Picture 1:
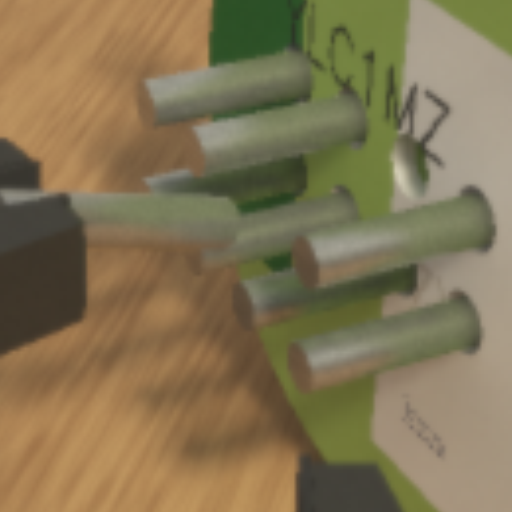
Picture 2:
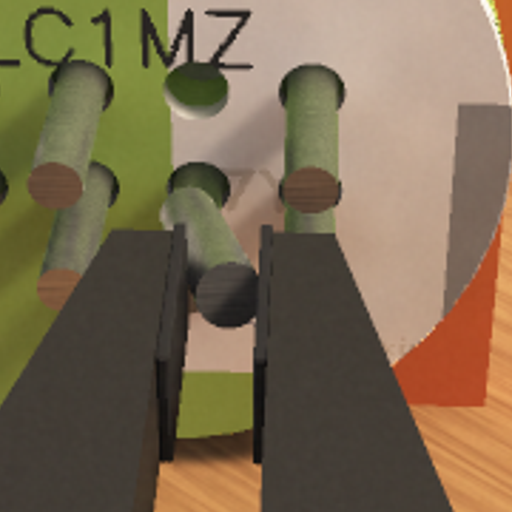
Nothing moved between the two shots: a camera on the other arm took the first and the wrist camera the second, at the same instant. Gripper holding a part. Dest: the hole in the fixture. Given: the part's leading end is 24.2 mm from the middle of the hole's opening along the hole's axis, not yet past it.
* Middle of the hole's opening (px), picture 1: [410, 166]
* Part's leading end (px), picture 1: [221, 223]
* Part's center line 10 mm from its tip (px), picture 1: [150, 221]
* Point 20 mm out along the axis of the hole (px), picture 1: [253, 203]
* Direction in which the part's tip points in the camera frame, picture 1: [0.74, -0.05, 0.67]
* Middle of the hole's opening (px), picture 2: [196, 91]
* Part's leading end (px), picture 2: [188, 214]
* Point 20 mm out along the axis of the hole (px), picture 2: [183, 184]
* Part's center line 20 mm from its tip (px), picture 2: [214, 264]
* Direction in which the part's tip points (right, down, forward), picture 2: [-0.17, -0.20, 0.97]
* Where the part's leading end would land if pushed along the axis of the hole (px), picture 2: [203, 98]
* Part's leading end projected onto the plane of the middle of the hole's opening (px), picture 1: [413, 177]

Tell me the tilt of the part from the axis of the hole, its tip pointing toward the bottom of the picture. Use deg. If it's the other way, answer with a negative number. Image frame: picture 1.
10.6

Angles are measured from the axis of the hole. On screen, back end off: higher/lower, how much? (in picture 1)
Higher, 10.6°

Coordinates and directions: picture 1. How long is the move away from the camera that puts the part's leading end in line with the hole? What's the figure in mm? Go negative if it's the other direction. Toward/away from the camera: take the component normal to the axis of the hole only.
0

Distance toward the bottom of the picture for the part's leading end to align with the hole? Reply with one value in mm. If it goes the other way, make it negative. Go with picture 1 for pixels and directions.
-1

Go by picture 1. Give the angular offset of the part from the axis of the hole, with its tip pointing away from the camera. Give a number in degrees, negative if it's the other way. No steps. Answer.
20.4

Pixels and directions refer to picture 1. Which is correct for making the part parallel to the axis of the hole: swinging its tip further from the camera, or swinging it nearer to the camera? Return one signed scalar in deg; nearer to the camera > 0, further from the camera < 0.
20.4

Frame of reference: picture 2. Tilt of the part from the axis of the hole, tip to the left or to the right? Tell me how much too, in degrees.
8.0° left
